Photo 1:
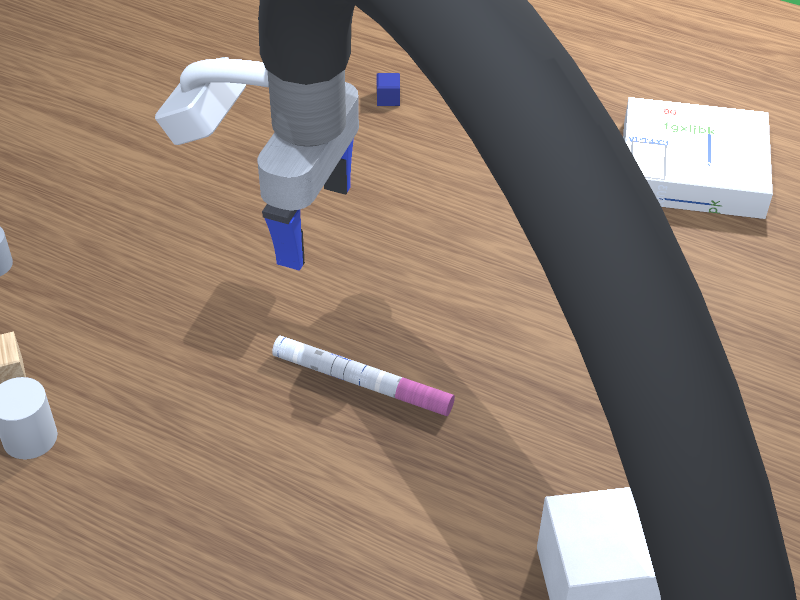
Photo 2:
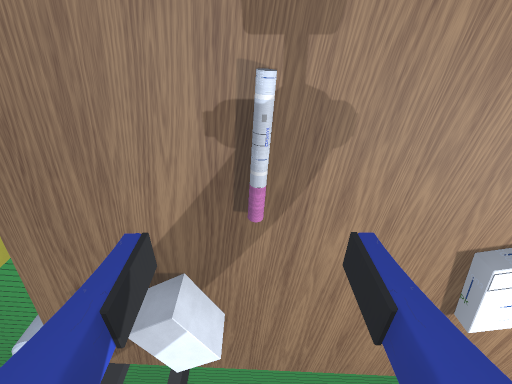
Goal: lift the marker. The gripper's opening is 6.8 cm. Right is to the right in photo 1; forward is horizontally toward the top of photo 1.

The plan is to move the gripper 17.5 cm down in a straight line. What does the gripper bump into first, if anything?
The table
